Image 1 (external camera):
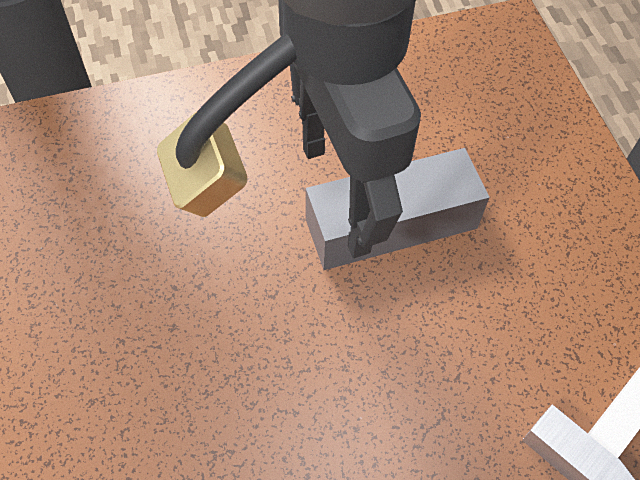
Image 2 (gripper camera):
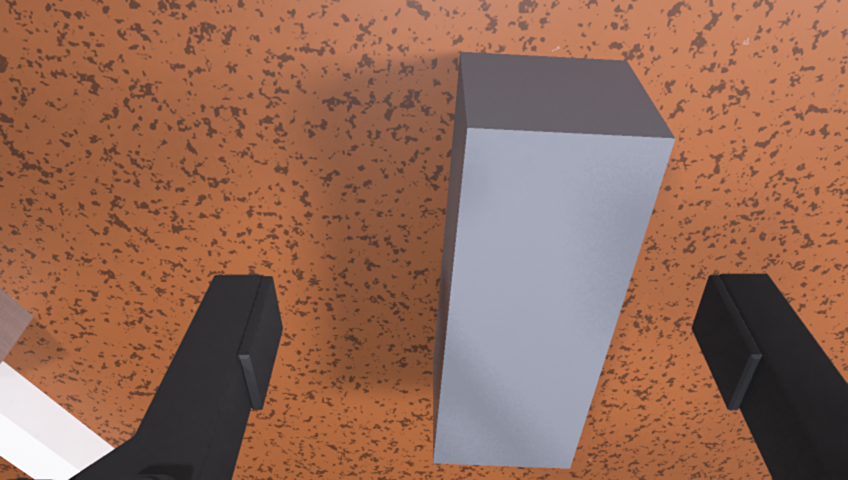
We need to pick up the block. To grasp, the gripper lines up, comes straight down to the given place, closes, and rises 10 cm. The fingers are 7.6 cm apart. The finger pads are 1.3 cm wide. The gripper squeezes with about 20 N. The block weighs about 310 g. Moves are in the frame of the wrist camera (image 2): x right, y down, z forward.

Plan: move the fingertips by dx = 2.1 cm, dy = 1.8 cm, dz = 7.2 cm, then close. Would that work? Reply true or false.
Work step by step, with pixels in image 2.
Open fingertips: [405, 339] and [665, 339]
Their height above the table: 5.6 cm
Way in: clear.
Between the pads: nothing. They close 0.6 cm short of it.
Answer: false

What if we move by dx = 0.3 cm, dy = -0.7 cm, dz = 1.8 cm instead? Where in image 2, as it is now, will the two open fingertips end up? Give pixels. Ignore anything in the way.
[310, 260] and [675, 259]

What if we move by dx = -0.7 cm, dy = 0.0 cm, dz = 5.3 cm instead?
[298, 282] and [587, 282]
